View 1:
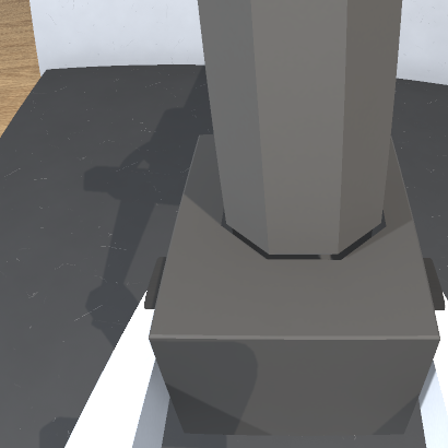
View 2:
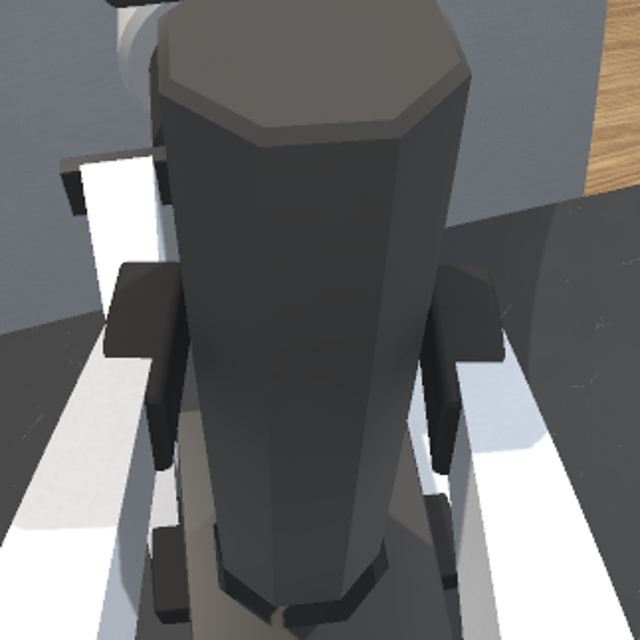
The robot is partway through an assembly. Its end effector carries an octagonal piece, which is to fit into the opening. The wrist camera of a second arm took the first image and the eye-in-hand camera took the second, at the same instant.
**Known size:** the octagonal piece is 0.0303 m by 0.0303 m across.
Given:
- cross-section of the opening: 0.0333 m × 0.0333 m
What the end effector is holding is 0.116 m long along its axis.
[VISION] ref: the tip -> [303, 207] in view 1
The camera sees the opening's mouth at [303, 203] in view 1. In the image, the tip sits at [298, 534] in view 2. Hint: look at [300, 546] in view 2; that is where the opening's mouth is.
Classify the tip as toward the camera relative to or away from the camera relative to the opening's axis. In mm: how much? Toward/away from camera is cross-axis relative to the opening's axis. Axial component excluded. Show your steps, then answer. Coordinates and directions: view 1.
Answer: View 1: tip at [303, 207], opening at [303, 203]
View 2: tip at [298, 534], opening at [300, 546]
Let g be the gap along the axis, d the offset away from view 1's camera, and s the offset to the right in view 1
s ≈ 0.1 mm
In view 1 it looks -0.8 mm out along the axis: 0.78 g + 0.62 d = -0.8
In view 2 it looks 2.5 mm out along the axis: 0.41 g - 0.91 d - 0.07 s = 2.5
Solving: g = 0.9 mm, d = -2.4 mm
Answer: Toward, 2.4 mm
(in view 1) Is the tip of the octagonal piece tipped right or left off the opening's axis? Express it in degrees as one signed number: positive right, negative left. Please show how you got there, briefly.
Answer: Tip at [303, 207]
30 mm back along its center line: [301, 72]
If it were straight, that would be at [306, 73]
The difference has a component of 4.4 px left
At about 5.88 px/mm, that's 4.4 / 5.88 = 0.7 mm
Its rear end leans asin(0.7 / 30) = 1° that way, so its tip points right
Answer: 1
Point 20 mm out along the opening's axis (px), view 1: [304, 120]
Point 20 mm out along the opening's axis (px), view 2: [298, 500]
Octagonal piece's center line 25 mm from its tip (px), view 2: [299, 474]
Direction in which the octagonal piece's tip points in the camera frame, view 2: [0.00, 0.60, 0.80]
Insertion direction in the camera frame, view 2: [0.03, 0.60, 0.80]
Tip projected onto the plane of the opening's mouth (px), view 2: [298, 535]
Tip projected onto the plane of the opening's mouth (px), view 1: [303, 210]
